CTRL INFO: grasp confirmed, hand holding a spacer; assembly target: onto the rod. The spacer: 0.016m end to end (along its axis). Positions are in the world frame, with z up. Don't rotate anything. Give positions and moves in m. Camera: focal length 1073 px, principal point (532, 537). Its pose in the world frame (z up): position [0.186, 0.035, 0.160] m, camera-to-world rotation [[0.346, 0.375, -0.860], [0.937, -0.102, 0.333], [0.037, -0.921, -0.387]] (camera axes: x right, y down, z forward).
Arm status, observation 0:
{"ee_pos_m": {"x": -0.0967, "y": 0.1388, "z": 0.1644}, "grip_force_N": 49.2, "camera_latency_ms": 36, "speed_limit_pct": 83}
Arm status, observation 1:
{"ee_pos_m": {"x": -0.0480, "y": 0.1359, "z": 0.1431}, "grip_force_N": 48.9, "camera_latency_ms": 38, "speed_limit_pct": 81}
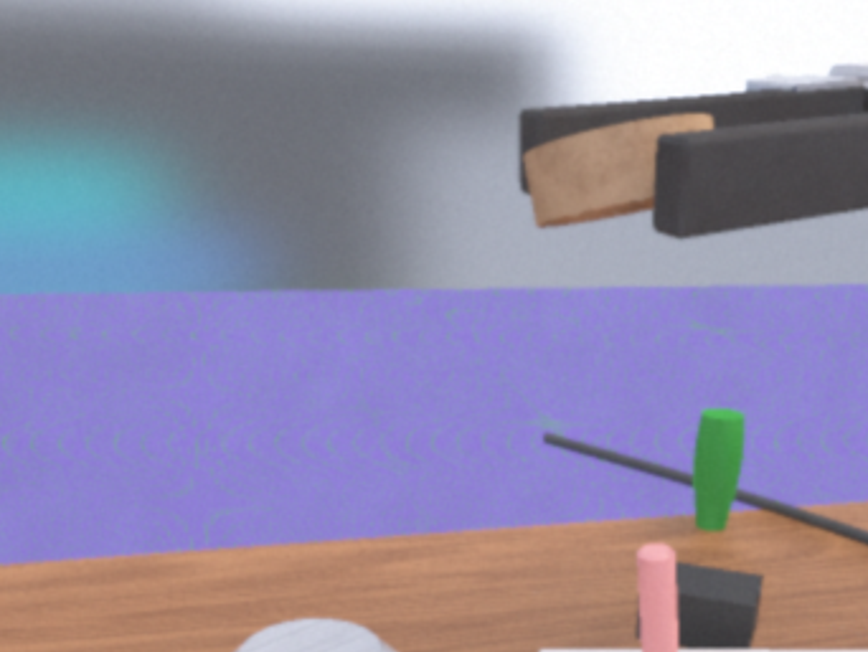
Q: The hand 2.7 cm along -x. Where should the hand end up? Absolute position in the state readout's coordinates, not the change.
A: {"x": -0.0750, "y": 0.1359, "z": 0.1431}
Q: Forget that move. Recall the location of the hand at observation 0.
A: {"x": -0.0967, "y": 0.1388, "z": 0.1644}
